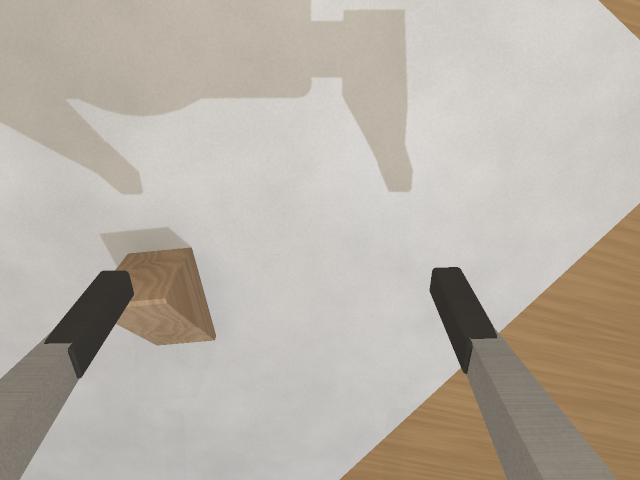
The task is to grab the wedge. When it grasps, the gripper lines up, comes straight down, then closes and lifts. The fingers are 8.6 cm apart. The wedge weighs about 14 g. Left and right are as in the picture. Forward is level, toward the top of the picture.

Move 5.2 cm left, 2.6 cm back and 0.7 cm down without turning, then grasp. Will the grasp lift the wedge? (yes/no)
no
